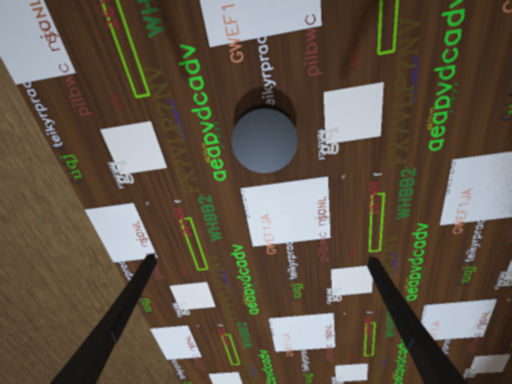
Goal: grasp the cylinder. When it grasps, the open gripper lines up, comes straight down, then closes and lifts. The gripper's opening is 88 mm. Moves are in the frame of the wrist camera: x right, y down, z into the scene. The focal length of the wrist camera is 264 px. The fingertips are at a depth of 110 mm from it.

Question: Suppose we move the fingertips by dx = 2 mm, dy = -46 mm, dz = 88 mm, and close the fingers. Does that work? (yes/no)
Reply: no

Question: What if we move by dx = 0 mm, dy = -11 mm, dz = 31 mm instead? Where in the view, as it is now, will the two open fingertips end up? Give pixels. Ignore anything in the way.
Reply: (178, 222) and (343, 224)

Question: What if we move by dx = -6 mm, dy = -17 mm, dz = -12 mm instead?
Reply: (127, 220) and (365, 223)
